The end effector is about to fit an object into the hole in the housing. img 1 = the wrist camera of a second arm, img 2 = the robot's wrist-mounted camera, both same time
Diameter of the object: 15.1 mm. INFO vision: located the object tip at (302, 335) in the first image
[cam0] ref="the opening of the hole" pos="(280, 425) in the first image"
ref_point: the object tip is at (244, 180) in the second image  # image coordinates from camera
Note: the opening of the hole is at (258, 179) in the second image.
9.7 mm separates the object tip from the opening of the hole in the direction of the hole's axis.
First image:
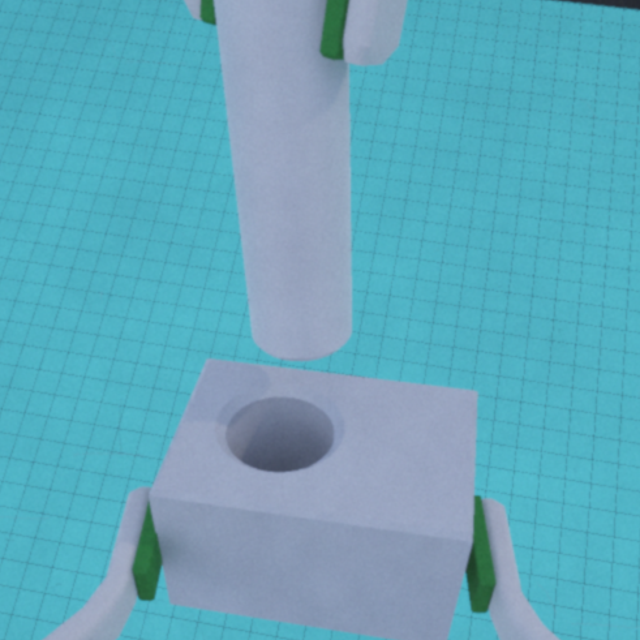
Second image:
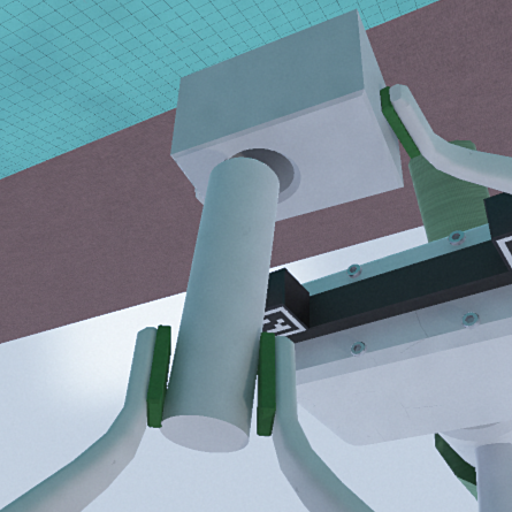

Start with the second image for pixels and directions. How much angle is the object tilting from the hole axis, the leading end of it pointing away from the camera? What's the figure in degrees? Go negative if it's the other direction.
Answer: 1
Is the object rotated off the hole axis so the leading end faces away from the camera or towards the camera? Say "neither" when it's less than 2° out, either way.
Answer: neither
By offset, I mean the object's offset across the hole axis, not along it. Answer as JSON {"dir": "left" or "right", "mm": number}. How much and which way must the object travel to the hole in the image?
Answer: {"dir": "right", "mm": 3.0}
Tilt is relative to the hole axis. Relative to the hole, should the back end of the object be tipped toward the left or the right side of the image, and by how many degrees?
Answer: Toward the right side, 5 degrees
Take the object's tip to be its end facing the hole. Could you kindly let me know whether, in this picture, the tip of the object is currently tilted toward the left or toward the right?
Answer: The tip is tilted toward the right.
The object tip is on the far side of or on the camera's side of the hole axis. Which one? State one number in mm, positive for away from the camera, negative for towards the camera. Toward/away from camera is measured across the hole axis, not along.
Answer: -9.7
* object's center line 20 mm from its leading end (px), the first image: (294, 209)
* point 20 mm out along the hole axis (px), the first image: (278, 315)
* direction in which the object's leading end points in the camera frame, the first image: [0.05, 0.74, 0.67]
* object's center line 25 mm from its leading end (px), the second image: (229, 274)
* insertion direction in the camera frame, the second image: [0.08, -0.83, 0.55]
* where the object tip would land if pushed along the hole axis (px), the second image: (246, 148)
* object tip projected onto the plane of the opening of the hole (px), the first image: (301, 384)
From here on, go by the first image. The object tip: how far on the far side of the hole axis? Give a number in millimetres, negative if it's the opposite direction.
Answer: 9.6
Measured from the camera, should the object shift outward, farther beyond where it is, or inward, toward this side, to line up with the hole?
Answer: Inward
